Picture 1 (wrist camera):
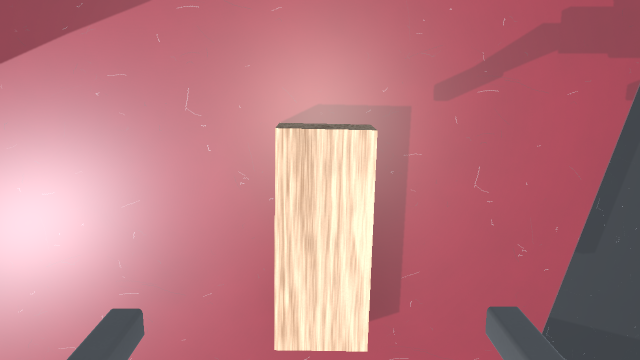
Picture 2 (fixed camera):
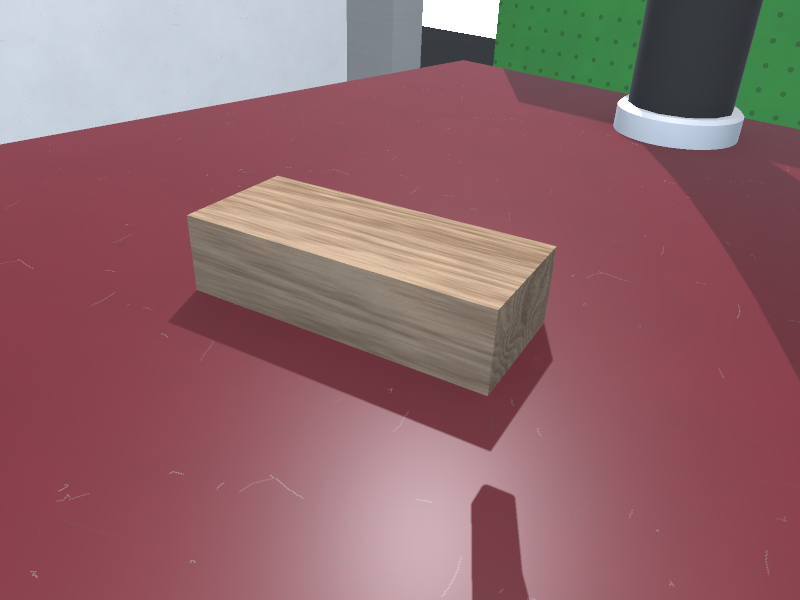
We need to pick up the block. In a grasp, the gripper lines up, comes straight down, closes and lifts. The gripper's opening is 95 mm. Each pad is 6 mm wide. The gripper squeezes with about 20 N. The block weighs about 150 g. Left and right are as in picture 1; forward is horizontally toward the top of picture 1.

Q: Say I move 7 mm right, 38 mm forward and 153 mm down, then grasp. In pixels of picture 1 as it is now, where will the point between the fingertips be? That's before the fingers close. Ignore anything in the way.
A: (327, 128)

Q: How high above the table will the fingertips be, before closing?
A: 19 mm

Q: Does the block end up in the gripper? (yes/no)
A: yes

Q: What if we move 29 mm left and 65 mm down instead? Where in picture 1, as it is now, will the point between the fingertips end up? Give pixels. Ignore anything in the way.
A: (243, 244)

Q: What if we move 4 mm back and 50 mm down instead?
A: (315, 266)

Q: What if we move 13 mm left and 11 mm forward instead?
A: (269, 283)

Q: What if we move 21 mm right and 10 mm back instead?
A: (389, 354)

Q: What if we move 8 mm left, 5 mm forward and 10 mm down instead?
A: (288, 290)

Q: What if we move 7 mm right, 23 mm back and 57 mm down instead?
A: (332, 305)

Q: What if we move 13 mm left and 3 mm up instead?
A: (268, 326)

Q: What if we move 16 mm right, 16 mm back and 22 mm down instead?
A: (362, 334)
